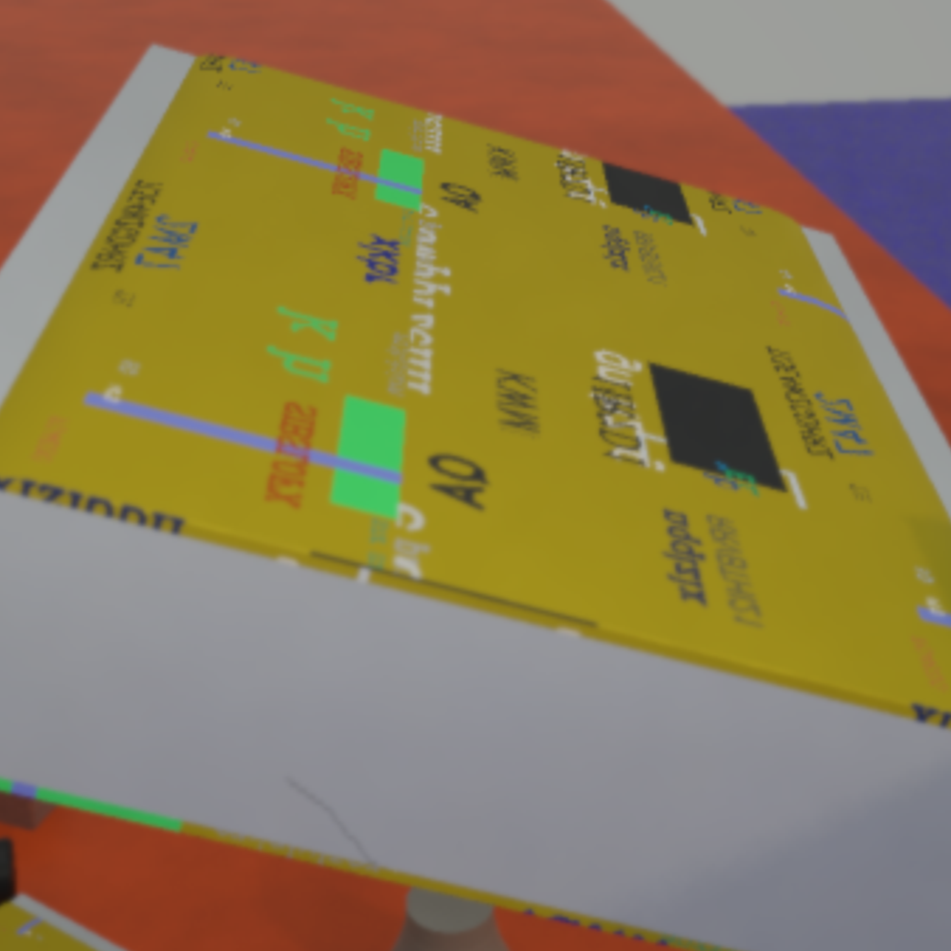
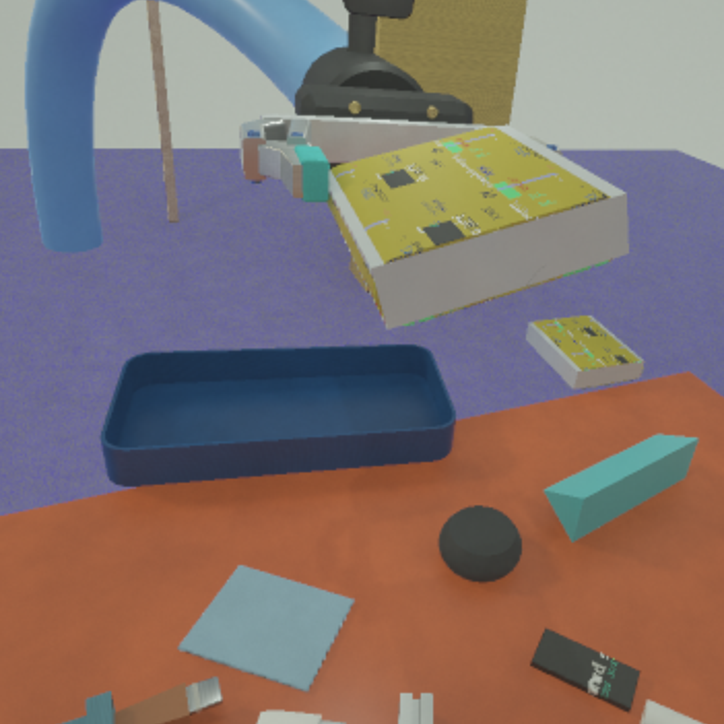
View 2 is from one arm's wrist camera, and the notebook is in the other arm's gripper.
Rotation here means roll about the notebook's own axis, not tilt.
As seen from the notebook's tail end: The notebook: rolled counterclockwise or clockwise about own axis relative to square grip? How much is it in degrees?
16.2° clockwise

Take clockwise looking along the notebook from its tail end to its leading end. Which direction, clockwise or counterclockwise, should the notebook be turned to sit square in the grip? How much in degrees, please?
16.2° counterclockwise

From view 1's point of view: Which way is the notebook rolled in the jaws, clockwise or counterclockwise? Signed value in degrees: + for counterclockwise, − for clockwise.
-16.2
